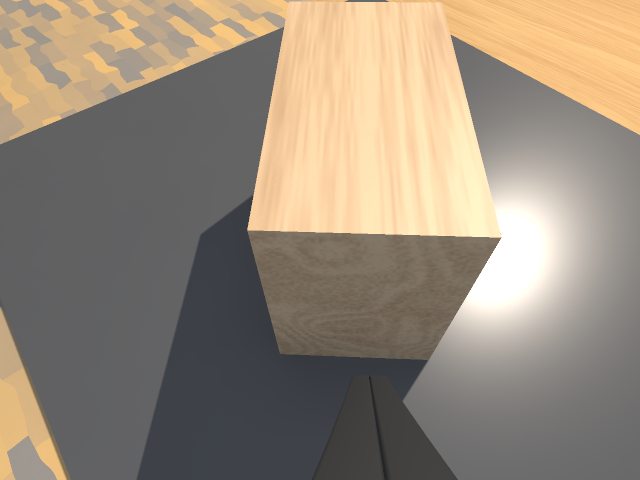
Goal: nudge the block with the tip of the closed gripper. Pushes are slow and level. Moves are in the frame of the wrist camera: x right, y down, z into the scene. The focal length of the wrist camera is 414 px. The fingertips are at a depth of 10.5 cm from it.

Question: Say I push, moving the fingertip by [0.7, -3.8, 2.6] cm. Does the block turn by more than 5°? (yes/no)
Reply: no
